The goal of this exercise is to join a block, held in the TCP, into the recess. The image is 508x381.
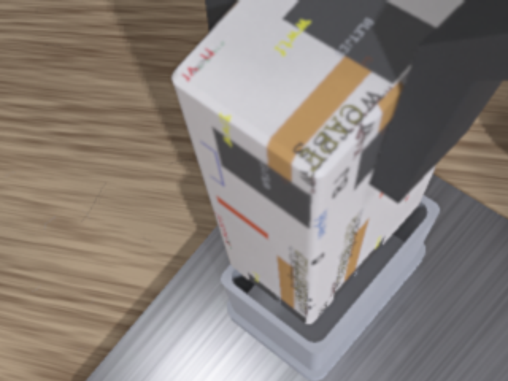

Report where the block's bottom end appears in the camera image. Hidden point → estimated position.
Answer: [322, 233]
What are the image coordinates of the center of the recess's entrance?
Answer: [326, 245]
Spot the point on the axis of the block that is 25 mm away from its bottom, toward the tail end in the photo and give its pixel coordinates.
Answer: [328, 172]
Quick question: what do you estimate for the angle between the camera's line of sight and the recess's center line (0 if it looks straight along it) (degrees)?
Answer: 25 degrees
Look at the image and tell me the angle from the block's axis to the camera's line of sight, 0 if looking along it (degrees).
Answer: 27 degrees
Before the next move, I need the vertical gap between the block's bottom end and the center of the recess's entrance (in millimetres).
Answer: 3 mm
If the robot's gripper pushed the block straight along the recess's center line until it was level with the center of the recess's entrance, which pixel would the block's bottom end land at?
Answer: [322, 238]
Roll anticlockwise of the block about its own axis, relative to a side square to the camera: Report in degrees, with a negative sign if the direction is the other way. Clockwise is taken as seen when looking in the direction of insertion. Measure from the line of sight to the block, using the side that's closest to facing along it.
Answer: -35
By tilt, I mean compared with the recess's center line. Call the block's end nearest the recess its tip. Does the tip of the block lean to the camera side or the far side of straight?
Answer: It leans to the camera side, by 2°.
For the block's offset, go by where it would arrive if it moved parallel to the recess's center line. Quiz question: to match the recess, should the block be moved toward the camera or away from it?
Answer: Toward it
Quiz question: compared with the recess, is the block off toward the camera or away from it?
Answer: Away from it
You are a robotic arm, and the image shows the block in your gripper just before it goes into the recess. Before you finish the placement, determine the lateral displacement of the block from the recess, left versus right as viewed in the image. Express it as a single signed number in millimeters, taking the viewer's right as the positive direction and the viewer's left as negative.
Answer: -1 mm
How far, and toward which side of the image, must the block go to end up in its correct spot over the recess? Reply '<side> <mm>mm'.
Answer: right 1mm
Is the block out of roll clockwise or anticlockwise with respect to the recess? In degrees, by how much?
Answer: clockwise, 1 degree
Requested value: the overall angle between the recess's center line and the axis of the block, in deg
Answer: 2 degrees
